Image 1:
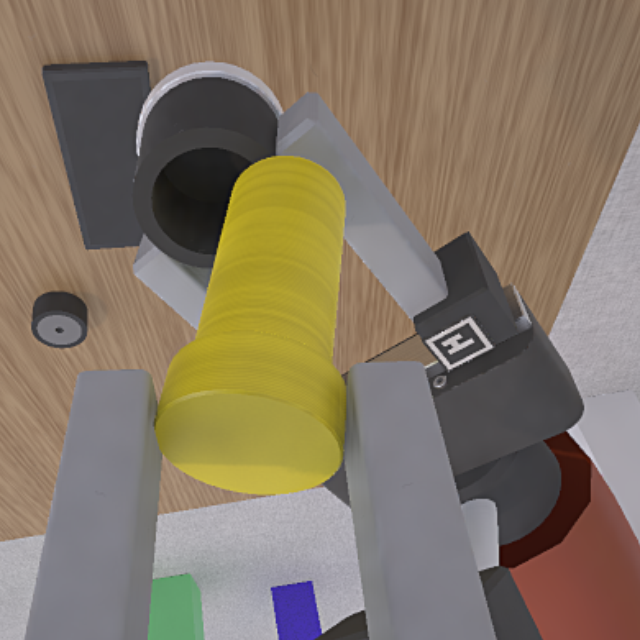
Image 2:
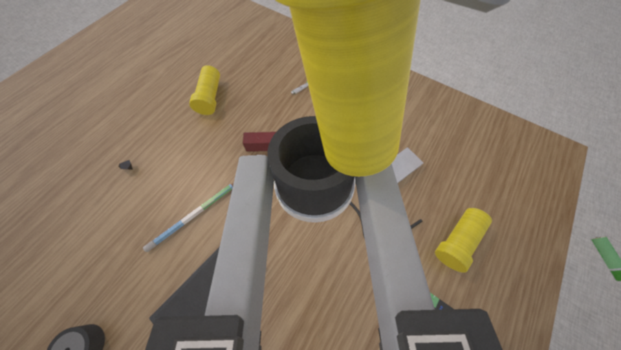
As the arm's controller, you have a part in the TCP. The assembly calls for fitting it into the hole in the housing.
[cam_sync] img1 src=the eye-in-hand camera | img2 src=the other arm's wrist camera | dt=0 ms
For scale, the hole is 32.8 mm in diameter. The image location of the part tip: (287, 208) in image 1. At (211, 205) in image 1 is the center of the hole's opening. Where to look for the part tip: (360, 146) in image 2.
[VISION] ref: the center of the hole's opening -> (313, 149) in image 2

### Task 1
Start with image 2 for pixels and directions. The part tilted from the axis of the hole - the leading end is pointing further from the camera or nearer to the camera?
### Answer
nearer
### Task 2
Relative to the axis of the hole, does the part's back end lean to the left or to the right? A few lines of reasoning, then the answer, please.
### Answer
Leading end at (360, 146)
50 mm back along its center line: (353, 11)
If it were straight, that would be at (392, 11)
The difference has a component of 37.8 px to the left
At about 4.33 px/mm, that's 37.8 / 4.33 = 8.7 mm
Its back end leans asin(8.7 / 50) = 10° that way, so its leading end points to the right
=> left
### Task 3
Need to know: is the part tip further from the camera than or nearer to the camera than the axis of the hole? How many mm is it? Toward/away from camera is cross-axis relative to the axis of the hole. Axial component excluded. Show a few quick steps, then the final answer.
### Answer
Image 2: leading end at (360, 146), hole at (313, 149)
Image 1: leading end at (287, 208), hole at (211, 205)
Let g be the gap along the axis, d the offset away from image 2's camera, and s the offset to the right in image 2
s ≈ 20.2 mm
In image 2 it looks 0.7 mm out along the axis: 0.6 g + 0.79 d - 0.12 s = 0.7
In image 1 it looks -0.2 mm out along the axis: 0.54 g - 0.67 d - 0.51 s = -0.2
Solving: g = 12.2 mm, d = -5.3 mm
=> nearer, 5.3 mm
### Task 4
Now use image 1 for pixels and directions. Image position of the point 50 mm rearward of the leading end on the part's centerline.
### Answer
(261, 358)
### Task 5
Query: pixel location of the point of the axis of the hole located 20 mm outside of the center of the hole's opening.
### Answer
(210, 250)
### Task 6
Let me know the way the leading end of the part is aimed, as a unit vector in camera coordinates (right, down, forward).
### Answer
[0.14, -0.83, 0.55]
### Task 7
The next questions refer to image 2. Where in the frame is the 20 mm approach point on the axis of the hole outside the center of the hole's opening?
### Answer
(312, 118)
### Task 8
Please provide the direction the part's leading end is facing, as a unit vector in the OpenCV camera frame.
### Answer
[0.20, 0.55, 0.81]
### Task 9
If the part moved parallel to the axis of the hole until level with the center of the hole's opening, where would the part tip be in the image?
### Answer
(356, 162)
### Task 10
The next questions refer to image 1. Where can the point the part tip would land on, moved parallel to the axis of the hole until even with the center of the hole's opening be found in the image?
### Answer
(284, 182)
